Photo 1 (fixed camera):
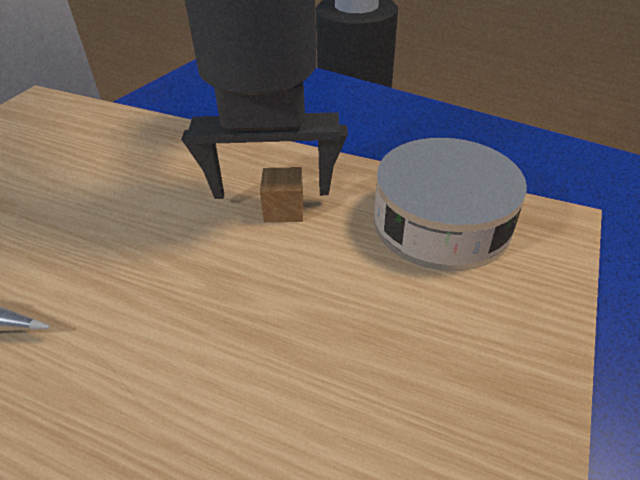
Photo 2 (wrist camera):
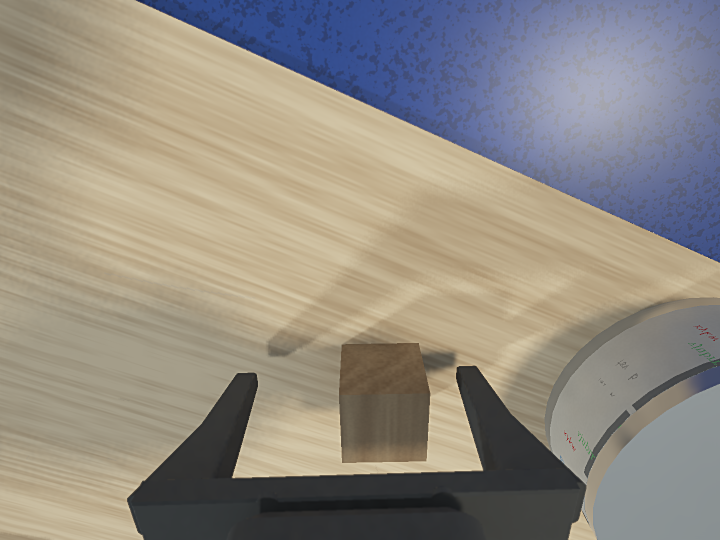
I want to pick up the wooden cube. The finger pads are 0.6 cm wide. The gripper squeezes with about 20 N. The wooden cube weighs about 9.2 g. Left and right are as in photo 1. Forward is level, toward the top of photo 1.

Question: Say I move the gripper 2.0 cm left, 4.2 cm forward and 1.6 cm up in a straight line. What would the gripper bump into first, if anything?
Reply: Nothing
